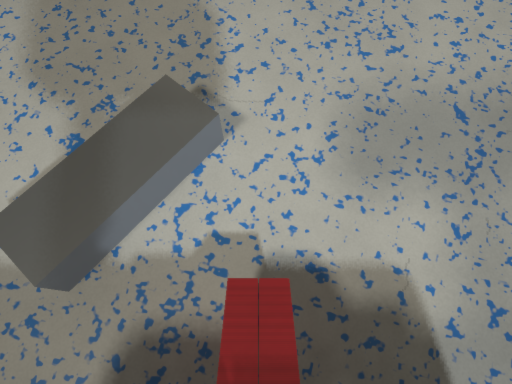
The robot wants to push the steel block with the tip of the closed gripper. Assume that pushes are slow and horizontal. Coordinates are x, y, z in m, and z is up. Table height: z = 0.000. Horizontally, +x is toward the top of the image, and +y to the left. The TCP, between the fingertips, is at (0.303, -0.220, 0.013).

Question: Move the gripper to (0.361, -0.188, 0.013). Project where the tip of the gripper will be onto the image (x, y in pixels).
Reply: (166, 128)

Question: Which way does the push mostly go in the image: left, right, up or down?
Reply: up

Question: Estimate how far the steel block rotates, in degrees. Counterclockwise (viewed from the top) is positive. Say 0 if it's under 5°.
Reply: 28

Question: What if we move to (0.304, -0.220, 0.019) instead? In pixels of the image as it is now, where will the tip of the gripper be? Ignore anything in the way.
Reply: (258, 296)

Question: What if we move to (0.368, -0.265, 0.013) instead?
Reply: (382, 110)

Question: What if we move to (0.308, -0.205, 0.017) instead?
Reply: (204, 280)
